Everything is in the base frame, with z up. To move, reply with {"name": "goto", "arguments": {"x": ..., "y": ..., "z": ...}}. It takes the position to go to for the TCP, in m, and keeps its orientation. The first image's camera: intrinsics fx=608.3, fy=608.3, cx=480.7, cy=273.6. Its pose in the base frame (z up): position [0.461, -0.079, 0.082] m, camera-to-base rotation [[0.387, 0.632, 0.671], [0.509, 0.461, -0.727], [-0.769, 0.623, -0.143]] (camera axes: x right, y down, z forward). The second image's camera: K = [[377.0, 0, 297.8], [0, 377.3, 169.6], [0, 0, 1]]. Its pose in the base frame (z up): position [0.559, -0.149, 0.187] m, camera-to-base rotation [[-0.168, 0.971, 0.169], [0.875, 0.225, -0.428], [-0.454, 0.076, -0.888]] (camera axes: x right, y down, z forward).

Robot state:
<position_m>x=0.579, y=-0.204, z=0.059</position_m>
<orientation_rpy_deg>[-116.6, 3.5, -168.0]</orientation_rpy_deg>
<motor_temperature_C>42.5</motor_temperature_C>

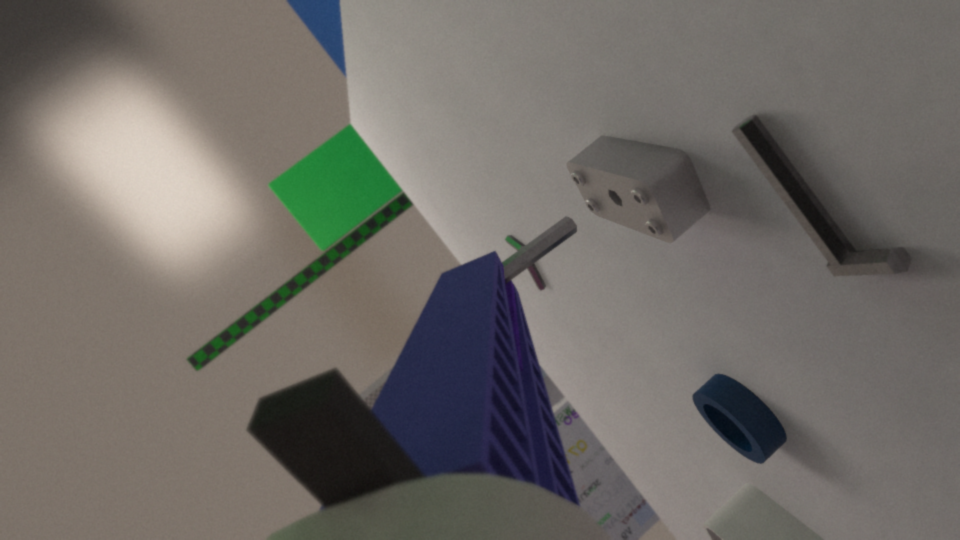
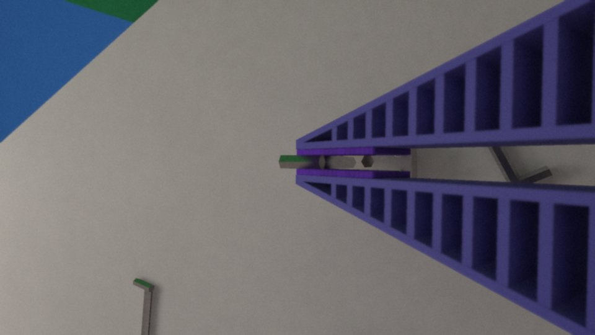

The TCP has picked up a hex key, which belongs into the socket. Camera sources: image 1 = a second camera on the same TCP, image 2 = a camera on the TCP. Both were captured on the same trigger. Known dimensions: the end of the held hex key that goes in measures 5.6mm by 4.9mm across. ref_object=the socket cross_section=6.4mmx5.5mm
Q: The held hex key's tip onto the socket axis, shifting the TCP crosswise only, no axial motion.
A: {"name": "goto", "arguments": {"x": 0.579, "y": -0.200, "z": 0.059}}
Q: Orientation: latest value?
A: [-116.6, 3.5, -168.0]
